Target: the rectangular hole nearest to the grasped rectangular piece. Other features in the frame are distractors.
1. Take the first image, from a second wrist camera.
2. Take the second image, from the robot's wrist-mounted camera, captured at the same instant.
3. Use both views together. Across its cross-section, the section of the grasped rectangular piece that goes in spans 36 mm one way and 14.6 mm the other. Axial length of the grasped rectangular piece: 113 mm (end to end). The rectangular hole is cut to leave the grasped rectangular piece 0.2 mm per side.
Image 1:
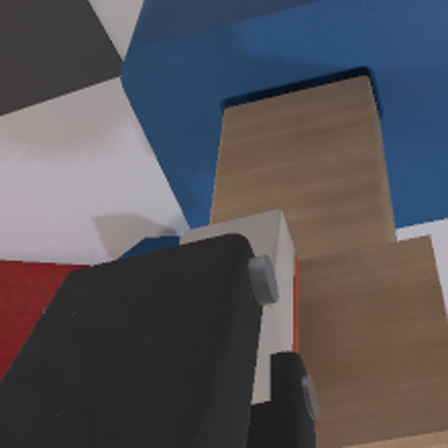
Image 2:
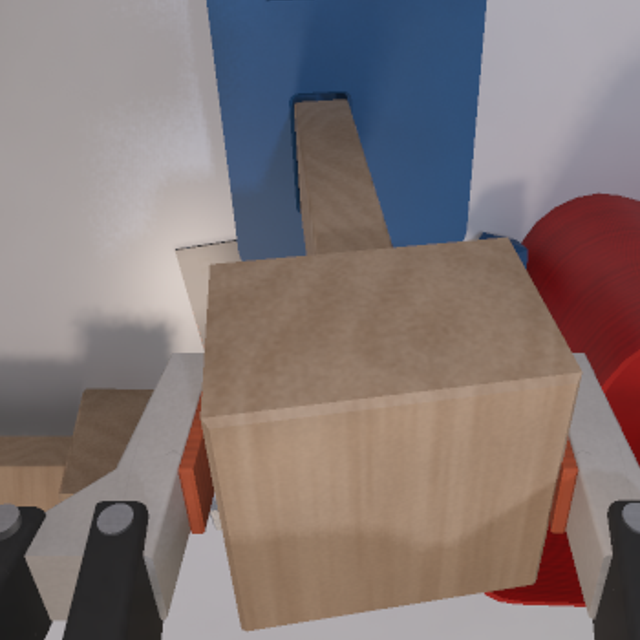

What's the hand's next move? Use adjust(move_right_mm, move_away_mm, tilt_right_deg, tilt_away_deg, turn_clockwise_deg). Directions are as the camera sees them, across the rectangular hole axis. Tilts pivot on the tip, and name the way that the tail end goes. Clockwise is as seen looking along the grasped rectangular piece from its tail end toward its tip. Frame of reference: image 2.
adjust(0.0, 0.0, 0, 0, 0)
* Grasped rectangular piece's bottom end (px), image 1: [302, 117]
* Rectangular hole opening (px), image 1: [302, 110]
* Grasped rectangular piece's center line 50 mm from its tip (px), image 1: [303, 256]
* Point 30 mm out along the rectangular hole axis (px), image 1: [303, 185]
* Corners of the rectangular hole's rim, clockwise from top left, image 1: [222, 102], [368, 67], [380, 118], [241, 150]
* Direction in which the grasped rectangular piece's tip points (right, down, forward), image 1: [-0.01, -0.65, 0.76]
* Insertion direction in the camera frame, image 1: [-0.01, -0.65, 0.76]
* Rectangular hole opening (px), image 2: [322, 155]
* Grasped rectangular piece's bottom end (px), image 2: [323, 160]
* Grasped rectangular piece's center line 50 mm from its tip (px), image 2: [345, 267]
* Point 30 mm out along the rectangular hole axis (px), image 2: [335, 212]
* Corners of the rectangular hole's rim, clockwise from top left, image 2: [292, 97], [347, 94], [350, 208], [300, 212]
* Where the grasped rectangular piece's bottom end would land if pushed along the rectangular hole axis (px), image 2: [322, 155]
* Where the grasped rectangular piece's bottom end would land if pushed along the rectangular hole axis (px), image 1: [302, 110]

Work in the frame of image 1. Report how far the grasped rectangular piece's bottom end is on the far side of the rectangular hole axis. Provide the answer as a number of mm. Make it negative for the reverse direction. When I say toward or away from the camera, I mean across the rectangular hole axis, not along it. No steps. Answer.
0

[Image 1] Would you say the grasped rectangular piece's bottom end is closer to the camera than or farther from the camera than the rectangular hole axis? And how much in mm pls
0 mm
